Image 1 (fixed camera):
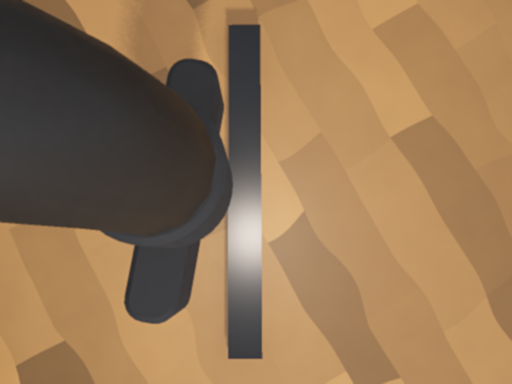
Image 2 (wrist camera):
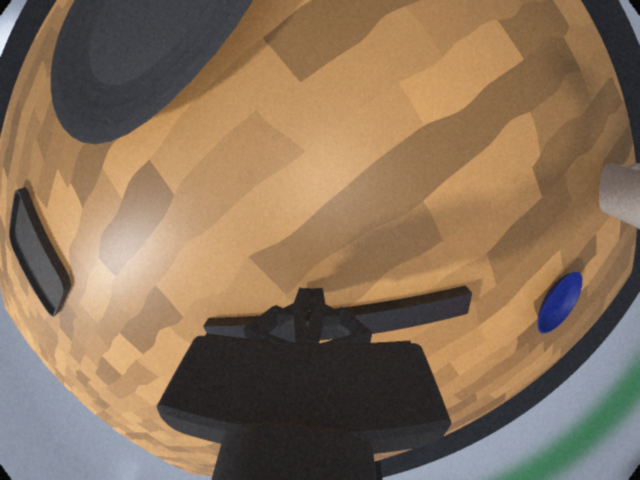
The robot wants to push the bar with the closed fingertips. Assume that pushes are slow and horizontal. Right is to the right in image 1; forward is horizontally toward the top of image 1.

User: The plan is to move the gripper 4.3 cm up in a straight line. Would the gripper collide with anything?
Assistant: No
